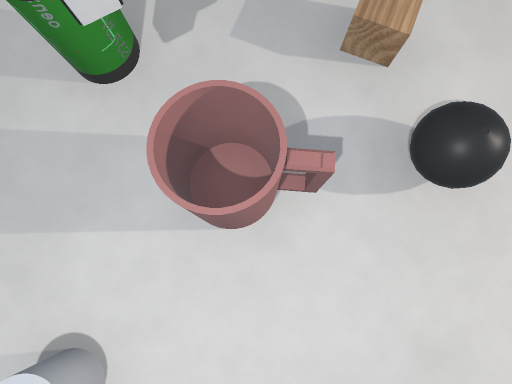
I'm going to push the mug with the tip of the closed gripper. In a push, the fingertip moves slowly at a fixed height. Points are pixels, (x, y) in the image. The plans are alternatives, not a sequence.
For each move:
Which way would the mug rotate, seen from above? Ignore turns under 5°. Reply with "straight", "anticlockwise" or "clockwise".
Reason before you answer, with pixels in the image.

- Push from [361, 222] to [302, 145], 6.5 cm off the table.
Center of mass: [236, 171]
Looking along the push, its line passes 4.0 cm right of the center of mass.
Pushing on the right turns it counterclockwise.
Answer: anticlockwise

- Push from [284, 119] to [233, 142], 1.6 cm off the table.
Center of mass: [236, 171]
Looking along the push, its line passes 2.8 cm right of the center of mass.
Pushing on the right turns it counterclockwise.
Answer: anticlockwise
